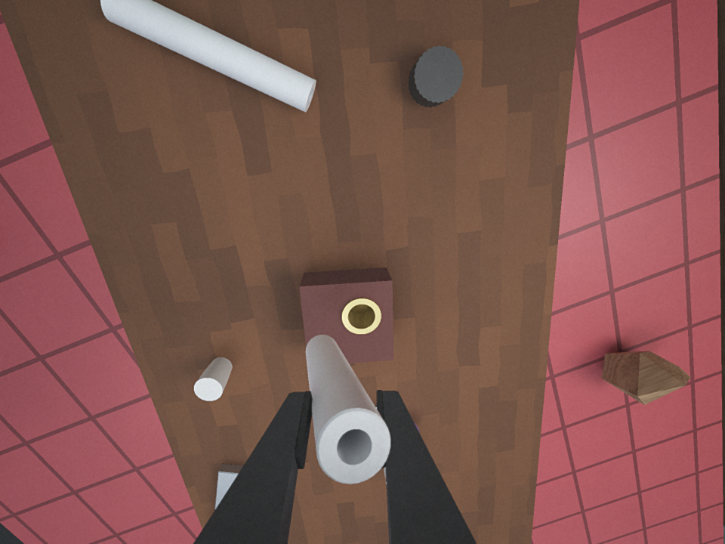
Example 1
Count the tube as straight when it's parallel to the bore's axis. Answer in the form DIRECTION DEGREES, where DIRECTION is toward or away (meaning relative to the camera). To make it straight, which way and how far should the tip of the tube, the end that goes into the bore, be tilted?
toward 19
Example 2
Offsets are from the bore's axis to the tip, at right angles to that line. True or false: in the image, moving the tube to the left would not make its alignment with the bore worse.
False
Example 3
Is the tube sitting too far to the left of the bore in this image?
Yes
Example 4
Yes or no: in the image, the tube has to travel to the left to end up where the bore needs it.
No
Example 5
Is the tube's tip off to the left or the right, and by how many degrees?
The left, 7°
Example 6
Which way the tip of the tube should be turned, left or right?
It should be turned to the right.
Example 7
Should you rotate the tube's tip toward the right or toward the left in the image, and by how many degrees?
Toward the right, 7°
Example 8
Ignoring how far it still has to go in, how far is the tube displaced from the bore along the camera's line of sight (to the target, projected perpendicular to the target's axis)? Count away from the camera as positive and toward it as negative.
+3 mm
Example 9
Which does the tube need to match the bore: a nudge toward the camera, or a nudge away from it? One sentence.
It needs a nudge toward the camera.
